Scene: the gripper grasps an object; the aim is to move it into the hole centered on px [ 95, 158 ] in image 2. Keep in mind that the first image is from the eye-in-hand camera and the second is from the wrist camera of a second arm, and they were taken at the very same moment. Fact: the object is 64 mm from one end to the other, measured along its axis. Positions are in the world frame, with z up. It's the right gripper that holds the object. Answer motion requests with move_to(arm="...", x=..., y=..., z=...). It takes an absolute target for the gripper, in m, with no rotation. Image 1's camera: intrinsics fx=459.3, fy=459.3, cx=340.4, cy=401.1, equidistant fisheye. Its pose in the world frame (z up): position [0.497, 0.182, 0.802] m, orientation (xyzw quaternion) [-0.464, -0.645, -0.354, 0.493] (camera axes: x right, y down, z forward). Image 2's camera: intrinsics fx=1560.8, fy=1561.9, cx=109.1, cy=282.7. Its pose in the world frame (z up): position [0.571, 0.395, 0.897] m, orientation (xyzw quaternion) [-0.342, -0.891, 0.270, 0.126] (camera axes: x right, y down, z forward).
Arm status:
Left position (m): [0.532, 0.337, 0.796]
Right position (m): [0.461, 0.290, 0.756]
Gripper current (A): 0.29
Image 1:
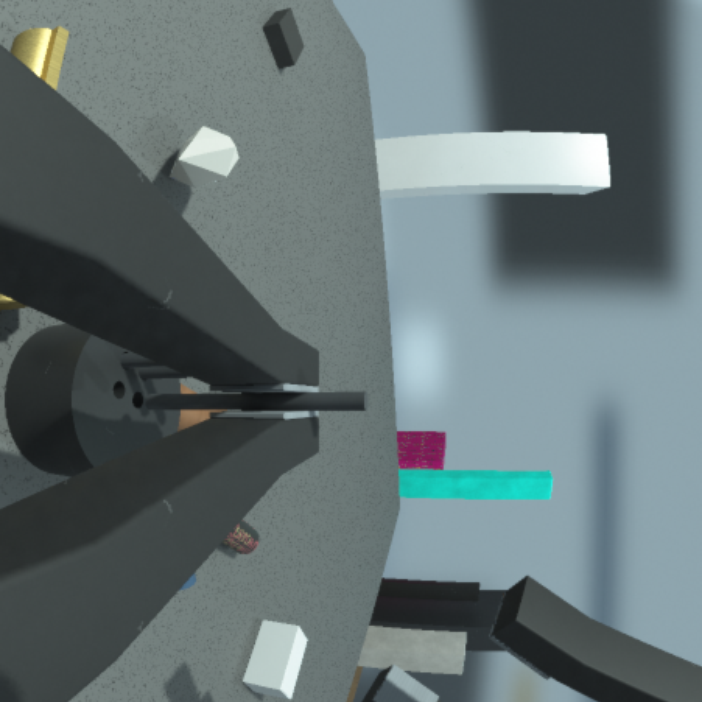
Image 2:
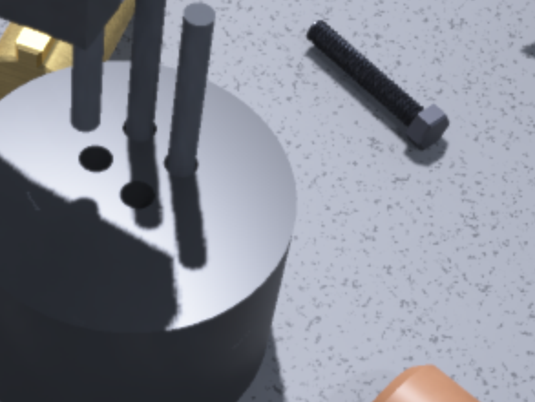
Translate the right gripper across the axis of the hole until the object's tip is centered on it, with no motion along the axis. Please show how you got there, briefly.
Now at [0.461, 0.290, 0.756]
Move by [-0.004, -0.001, 0.000]
x: 0.461 - 0.004 = 0.457
y: 0.290 - 0.001 = 0.289
z: 0.756 + 0.000 = 0.756
Answer: move_to(arm="right", x=0.457, y=0.289, z=0.756)
